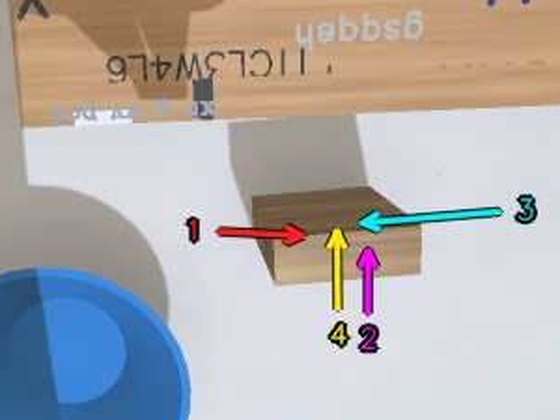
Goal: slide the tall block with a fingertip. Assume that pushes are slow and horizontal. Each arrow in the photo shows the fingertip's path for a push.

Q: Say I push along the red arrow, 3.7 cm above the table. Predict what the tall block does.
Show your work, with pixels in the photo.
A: The push goes from (219, 231) to (302, 235).
In the photo, it goes mostly right.
The center of mass is at (327, 231). Projected to the push's height, it's at (331, 236).
The push's line passes through the center of mass.
Pushing right, through the center of mass, slides it with almost no turn.
Answer: It slides along with almost no turn.
